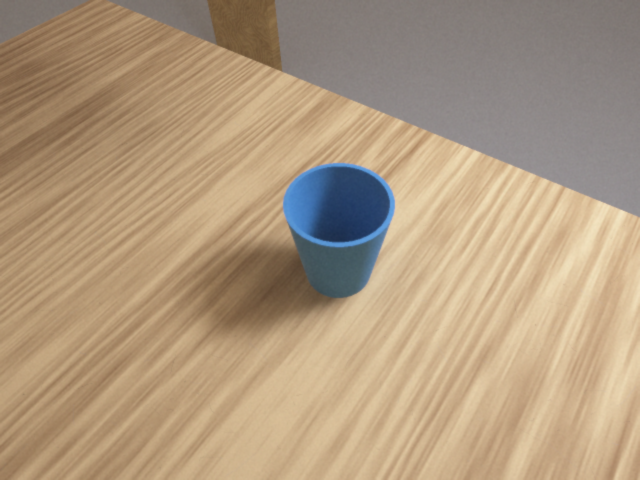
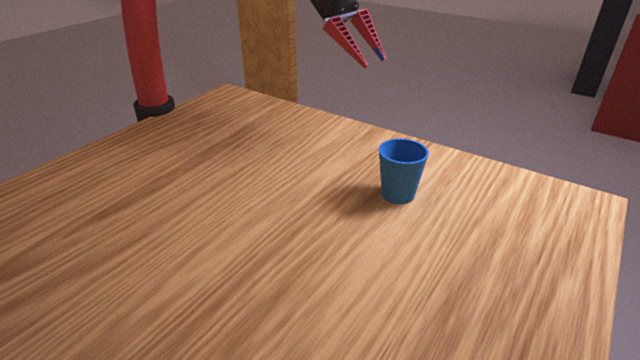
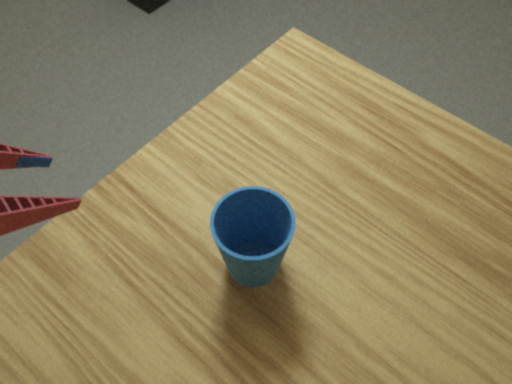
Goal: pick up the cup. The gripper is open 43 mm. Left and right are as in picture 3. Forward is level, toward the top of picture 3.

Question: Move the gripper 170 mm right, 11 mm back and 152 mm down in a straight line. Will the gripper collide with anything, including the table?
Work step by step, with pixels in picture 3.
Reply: Path of the gripper's tip: (64, 181) to (285, 280)
Height above the table: 178 mm to 26 mm
After 152 mm, a finger hits the cup at (212, 232).
Answer: Yes
